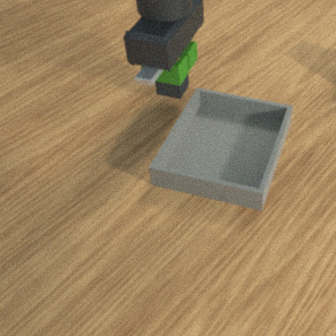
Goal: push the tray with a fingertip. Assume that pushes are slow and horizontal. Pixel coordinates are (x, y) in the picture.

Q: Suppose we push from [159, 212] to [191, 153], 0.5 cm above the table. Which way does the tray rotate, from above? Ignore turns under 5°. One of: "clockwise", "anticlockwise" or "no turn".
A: clockwise
